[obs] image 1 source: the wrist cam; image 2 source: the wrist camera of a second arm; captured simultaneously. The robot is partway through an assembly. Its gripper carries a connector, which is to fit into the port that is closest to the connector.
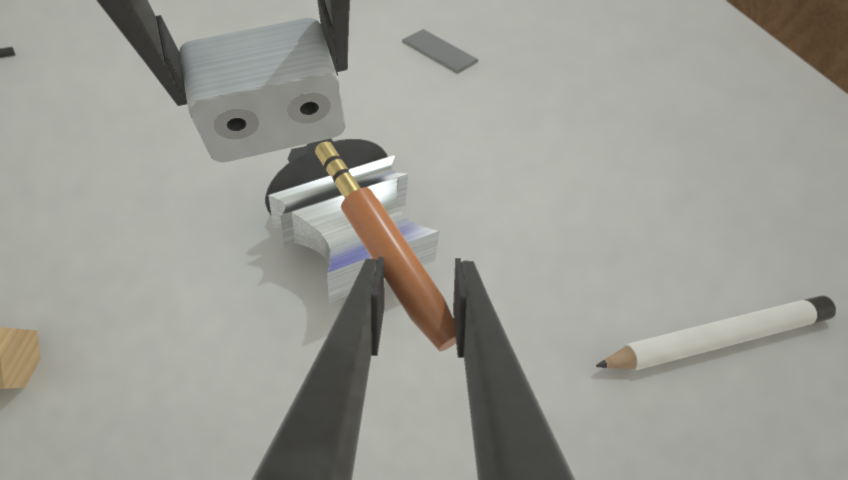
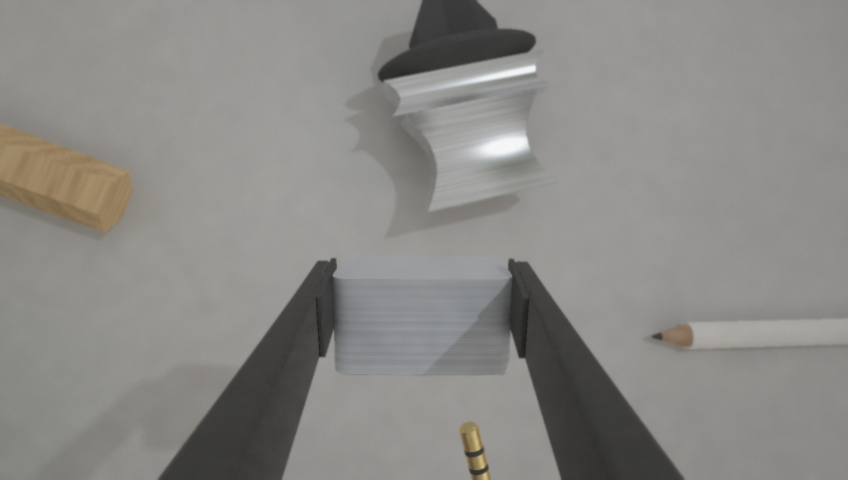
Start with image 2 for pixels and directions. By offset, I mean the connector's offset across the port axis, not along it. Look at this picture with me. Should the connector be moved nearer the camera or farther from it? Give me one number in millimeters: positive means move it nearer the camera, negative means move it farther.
-1.9 mm

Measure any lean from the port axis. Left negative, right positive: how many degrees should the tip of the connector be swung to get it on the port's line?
14°

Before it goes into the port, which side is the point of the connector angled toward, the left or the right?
It's angled toward the left.

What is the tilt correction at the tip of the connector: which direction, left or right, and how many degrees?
Right, 14°
